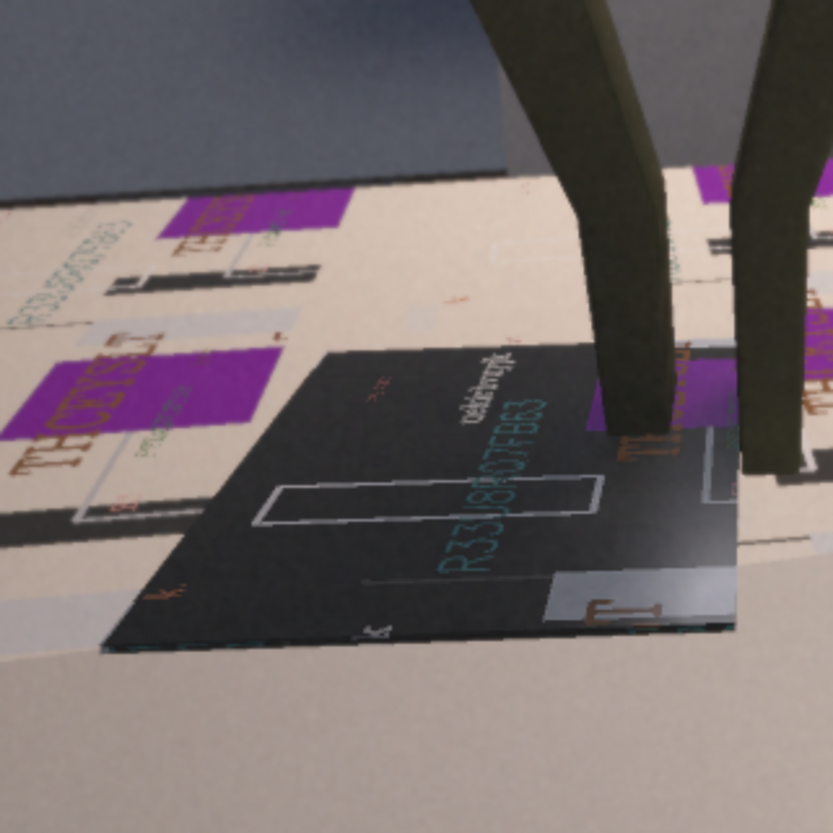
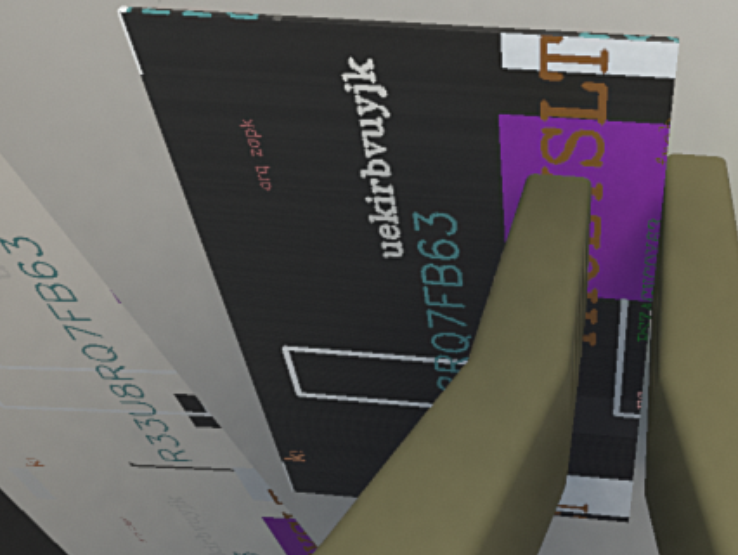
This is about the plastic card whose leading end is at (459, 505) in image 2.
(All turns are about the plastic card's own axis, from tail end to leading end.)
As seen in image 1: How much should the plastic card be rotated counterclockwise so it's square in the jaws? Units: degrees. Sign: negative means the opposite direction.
0
